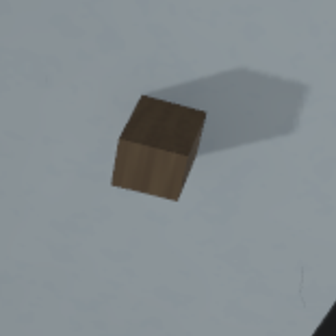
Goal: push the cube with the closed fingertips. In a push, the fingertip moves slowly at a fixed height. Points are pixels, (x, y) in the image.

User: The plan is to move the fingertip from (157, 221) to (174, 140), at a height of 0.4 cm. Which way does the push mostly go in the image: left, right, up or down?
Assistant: up

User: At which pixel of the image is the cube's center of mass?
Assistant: (159, 148)

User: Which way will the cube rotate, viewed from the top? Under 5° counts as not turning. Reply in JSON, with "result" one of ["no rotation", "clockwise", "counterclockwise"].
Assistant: {"result": "counterclockwise"}
